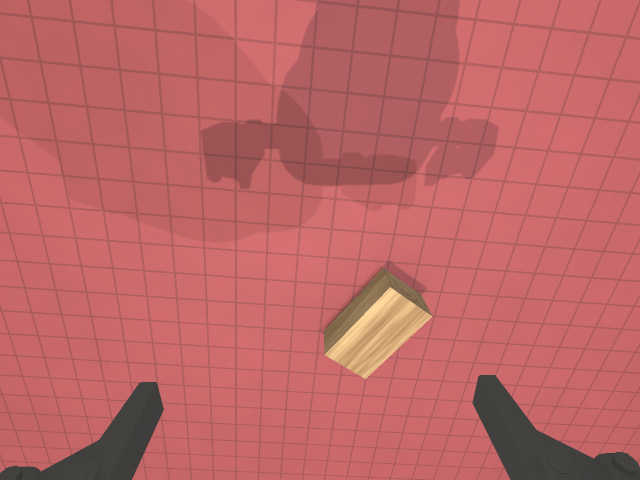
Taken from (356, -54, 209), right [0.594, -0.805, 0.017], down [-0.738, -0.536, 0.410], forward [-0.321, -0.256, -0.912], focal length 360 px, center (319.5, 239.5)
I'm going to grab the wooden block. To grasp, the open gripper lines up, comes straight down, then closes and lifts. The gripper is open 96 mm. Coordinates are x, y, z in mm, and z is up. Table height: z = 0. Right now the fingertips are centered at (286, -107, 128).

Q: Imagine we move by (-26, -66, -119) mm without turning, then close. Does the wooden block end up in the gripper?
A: Yes.

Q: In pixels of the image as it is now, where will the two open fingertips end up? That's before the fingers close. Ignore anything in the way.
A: (300, 319) and (442, 316)

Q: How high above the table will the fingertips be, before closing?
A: 9 mm
